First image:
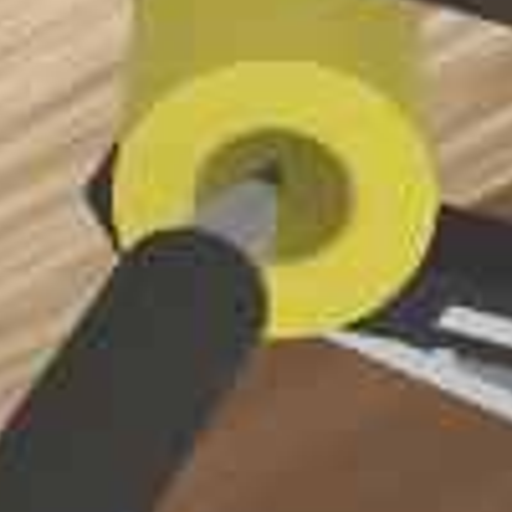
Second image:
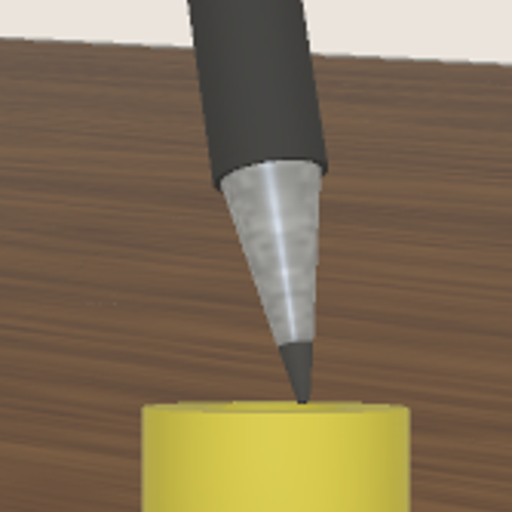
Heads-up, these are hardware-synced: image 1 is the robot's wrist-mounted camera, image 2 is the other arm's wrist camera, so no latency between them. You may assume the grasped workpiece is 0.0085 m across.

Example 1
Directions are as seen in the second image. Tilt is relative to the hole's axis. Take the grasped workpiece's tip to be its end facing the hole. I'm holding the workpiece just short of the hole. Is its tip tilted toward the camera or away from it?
Toward the camera.
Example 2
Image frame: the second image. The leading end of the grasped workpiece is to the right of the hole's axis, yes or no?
yes
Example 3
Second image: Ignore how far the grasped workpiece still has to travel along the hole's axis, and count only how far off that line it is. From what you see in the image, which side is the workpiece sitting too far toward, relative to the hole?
The right
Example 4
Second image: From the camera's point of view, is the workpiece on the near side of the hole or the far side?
The far side.
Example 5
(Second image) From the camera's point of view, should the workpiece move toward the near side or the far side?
Toward the near side.
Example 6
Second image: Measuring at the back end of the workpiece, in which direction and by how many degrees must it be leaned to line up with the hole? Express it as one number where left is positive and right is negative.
-8°
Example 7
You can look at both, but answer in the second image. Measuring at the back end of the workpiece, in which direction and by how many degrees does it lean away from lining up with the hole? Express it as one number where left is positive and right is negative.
+8°
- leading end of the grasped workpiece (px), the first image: (275, 168)
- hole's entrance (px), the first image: (272, 202)
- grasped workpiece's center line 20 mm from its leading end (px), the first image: (174, 324)
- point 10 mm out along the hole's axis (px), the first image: (271, 283)
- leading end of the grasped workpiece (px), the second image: (304, 402)
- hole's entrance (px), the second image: (275, 407)
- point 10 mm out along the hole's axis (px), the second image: (274, 263)
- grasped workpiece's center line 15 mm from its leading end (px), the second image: (274, 199)
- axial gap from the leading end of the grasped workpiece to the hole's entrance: 0 mm
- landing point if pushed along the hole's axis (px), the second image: (304, 406)
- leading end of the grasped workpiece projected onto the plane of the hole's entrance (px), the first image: (275, 166)
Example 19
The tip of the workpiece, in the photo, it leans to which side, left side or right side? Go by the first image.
right
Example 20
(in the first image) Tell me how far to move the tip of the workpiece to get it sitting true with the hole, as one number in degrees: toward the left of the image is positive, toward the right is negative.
15°
